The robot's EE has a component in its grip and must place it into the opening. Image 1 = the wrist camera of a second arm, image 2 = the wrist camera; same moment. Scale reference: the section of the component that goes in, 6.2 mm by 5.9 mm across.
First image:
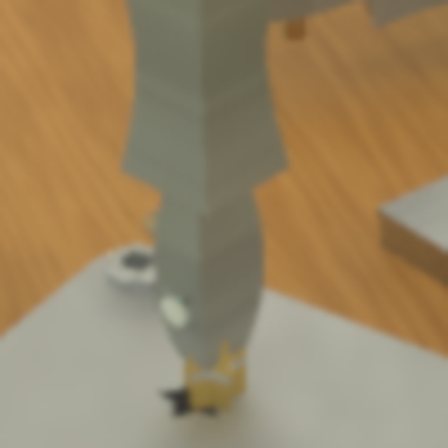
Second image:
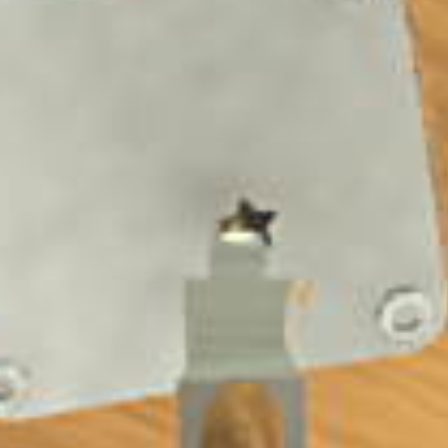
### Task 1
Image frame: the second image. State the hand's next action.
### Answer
Roll the component 10° counterclockwise, as seen from its tail end. Shift the component 1.4 mm right and 1.6 mm closer to the camera. Then guide it straight in.
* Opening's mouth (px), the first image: (193, 398)
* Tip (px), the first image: (214, 396)
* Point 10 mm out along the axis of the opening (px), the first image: (191, 317)
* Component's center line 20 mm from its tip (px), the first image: (208, 228)
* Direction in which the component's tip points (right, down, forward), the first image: [-0.07, 0.74, 0.67]
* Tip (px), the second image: (237, 239)
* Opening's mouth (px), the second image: (248, 226)
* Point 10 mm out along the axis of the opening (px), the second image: (249, 256)
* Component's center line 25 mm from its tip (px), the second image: (239, 322)
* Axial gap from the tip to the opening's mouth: 0.2 mm
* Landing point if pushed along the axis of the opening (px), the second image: (237, 238)
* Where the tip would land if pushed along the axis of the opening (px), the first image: (214, 397)
